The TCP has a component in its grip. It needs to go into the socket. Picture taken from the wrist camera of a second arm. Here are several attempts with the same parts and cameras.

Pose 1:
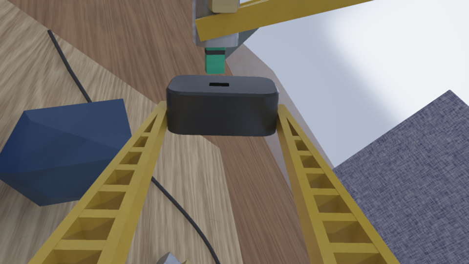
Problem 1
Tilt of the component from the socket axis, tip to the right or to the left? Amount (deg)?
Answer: 0 deg
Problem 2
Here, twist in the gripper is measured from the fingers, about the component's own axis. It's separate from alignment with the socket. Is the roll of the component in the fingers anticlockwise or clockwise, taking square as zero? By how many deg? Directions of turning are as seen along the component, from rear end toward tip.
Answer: 13 deg anticlockwise
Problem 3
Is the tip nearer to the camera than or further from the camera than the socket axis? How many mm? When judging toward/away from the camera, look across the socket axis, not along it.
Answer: 1.4 mm nearer

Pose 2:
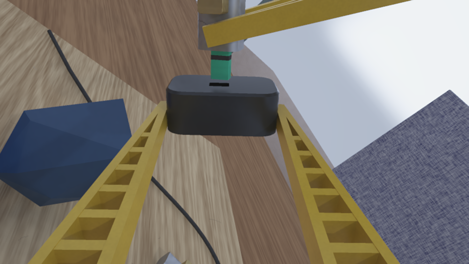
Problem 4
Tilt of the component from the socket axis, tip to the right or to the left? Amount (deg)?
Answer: 0 deg
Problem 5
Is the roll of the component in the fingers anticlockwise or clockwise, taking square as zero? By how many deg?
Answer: 14 deg clockwise
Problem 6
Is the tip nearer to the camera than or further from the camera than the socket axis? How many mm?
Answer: 2.2 mm nearer

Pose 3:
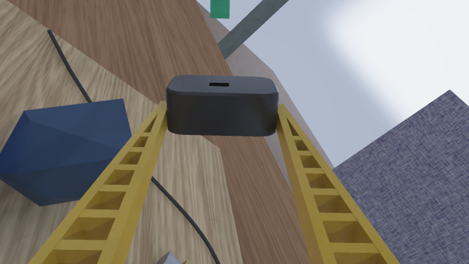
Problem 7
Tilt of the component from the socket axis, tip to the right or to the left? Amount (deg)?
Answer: 0 deg
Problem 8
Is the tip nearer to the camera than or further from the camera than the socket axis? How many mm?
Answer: 0.0 mm

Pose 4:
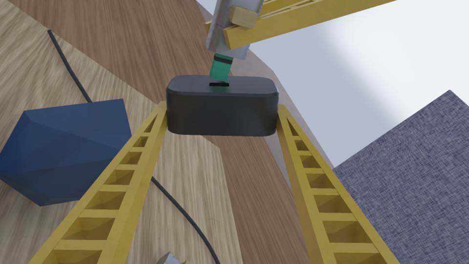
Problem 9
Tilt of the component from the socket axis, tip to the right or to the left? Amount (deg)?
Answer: 15 deg left
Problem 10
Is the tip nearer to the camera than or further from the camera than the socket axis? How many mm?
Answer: 5.1 mm further

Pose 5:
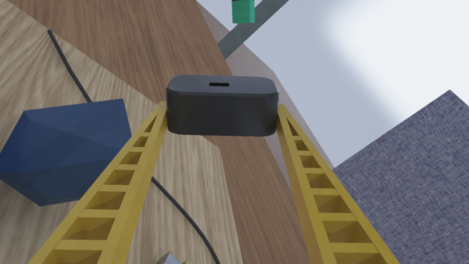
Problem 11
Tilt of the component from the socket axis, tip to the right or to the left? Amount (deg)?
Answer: 4 deg right
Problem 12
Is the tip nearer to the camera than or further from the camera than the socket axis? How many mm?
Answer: 4.2 mm nearer
